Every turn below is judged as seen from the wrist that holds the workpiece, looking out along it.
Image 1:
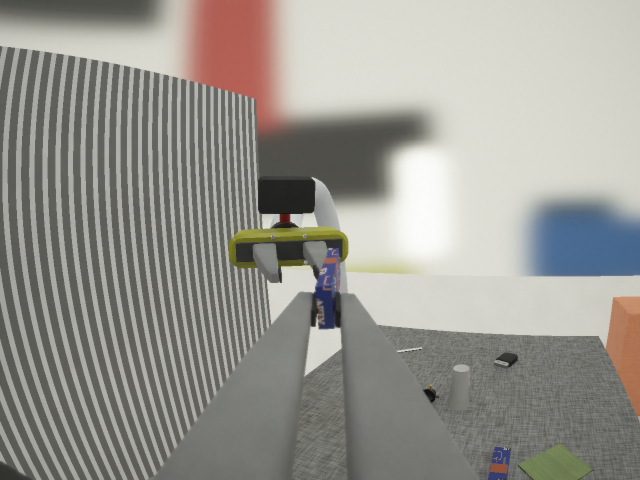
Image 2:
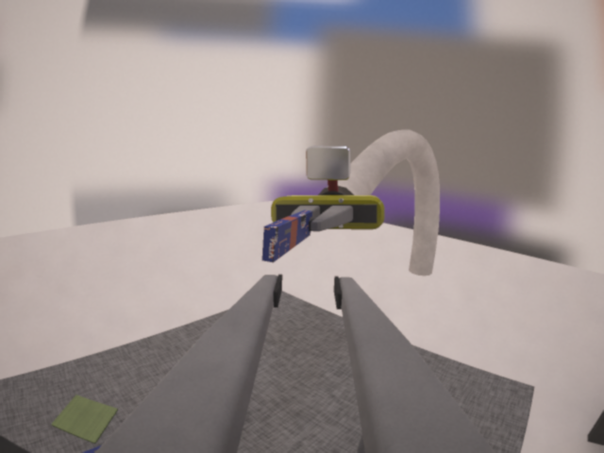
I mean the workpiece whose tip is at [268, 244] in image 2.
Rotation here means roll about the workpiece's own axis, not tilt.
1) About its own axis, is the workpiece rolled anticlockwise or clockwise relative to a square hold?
anticlockwise
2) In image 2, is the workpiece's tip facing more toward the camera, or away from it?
toward
